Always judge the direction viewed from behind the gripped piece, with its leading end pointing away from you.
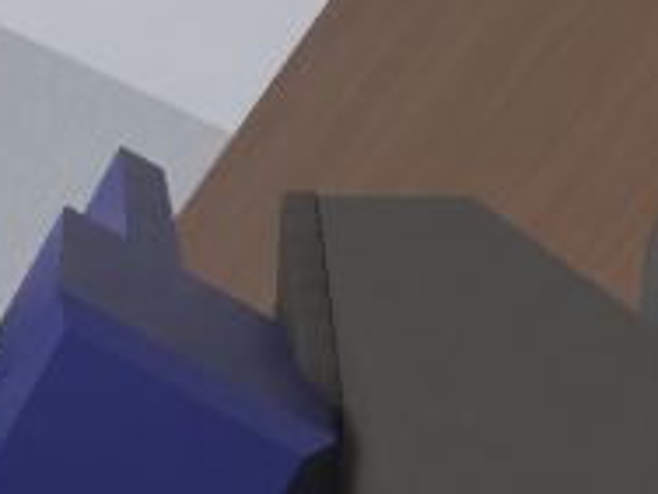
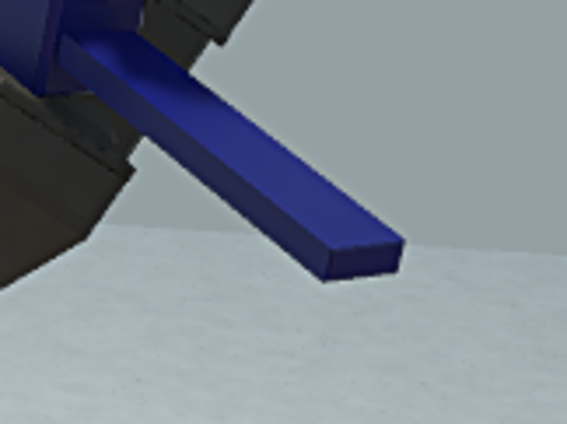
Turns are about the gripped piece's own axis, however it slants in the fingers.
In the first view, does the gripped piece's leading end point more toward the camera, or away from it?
Away
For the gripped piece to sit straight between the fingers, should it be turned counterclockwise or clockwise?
Counterclockwise
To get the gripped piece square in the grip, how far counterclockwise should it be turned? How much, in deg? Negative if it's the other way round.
29
